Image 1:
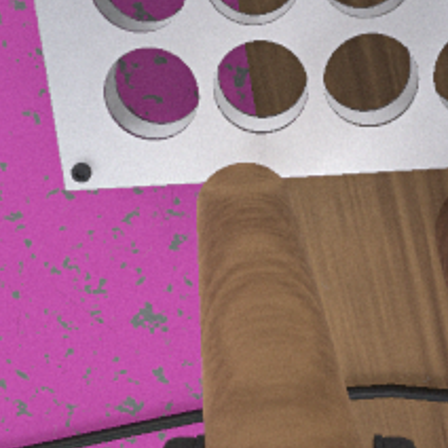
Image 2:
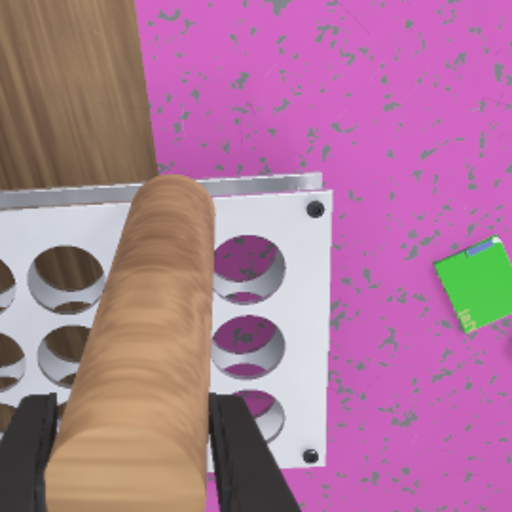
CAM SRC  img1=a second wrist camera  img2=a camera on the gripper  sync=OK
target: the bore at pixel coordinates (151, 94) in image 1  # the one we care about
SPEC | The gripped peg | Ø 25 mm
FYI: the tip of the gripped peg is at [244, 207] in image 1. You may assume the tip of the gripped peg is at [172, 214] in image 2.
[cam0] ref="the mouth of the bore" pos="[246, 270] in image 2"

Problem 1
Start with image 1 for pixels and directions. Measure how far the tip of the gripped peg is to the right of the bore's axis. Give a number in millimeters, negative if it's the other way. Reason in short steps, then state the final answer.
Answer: Tip at [244, 207], bore at [151, 94]
Gap along the axis ≈ 15.3 mm
Pushed straight in, it lands at [247, 187]
Its miss has a component of 118.8 px to the right
Scale that way ≈ 3.73 px/mm
Offset = 118.8 / 3.73 = 31.8 mm
Answer: 31.8

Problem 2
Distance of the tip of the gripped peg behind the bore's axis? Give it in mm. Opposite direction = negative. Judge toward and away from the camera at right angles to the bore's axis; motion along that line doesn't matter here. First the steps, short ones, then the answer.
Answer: Image 1: tip at [244, 207], bore at [151, 94]
Image 2: tip at [172, 214], bore at [246, 270]
Let g be the gap along the axis, d the offset away from image 1's camera, and s the offset to the right in image 1
s ≈ 31.8 mm
In image 1 it looks 12.9 mm out along the axis: 0.28 g + 0.93 d - 0.22 s = 12.9
In image 2 it looks -21.1 mm out along the axis: 0.47 g - 0.72 d - 0.51 s = -21.1
Solving: g = 15.3 mm, d = 16.8 mm
Answer: 16.8

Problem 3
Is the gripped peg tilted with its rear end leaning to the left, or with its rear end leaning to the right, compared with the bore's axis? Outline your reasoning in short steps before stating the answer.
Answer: Tip at [244, 207]
50 mm back along its center line: [259, 302]
If it were straight, that would be at [233, 294]
The difference has a component of 27.5 px to the right
At about 4.78 px/mm, that's 27.5 / 4.78 = 5.8 mm
Its rear end leans asin(5.8 / 50) = 7° that way, so its tip points to the left
Answer: Right
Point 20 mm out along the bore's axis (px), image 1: [139, 114]
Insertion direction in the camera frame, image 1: [0.00, -0.36, 0.93]
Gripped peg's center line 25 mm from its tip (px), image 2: [166, 248]
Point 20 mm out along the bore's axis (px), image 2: [255, 301]
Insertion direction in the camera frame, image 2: [0.00, -0.36, 0.93]
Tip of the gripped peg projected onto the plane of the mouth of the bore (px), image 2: [170, 195]

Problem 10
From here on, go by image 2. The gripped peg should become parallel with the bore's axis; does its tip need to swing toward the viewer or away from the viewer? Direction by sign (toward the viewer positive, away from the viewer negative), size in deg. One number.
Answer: 4

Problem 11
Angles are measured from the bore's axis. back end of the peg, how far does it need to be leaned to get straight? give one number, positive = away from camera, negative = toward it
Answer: +4°
